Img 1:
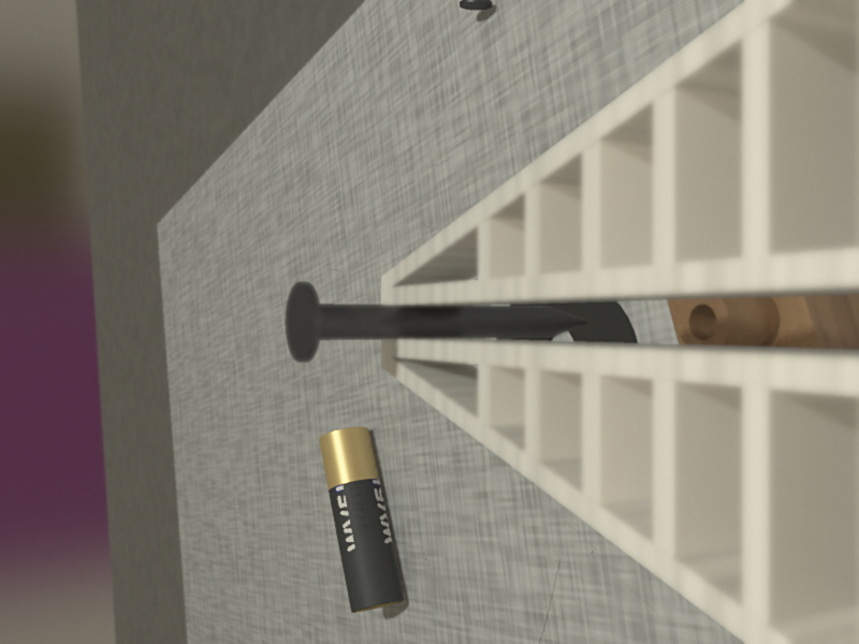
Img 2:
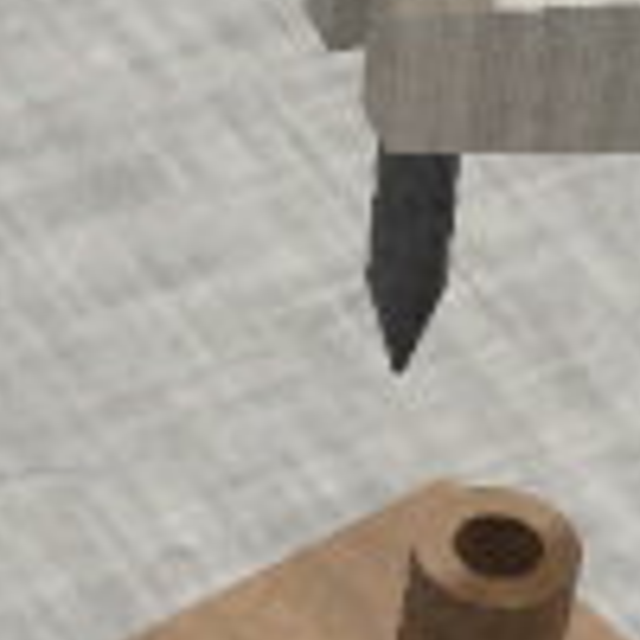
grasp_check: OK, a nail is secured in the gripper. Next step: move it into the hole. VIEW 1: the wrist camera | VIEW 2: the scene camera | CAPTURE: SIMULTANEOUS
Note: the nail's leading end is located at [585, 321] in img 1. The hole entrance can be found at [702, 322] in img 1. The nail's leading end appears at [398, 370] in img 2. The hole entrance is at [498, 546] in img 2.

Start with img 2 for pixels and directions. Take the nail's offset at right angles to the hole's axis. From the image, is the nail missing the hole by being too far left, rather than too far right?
Yes
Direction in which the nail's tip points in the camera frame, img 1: [0.88, 0.00, 0.48]
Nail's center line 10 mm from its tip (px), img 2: [410, 244]
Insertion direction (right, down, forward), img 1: [0.85, -0.02, 0.52]
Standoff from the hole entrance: 17 mm
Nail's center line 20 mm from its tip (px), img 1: [478, 321]
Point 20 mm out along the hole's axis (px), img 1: [608, 325]
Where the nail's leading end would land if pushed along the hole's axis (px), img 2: [366, 567]
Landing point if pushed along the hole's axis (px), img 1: [662, 319]
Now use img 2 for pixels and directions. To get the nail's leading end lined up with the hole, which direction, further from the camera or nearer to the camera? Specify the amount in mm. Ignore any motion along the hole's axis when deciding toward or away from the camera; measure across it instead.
Further, 4 mm
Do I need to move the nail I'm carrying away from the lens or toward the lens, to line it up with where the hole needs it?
I need to move it away from the lens.
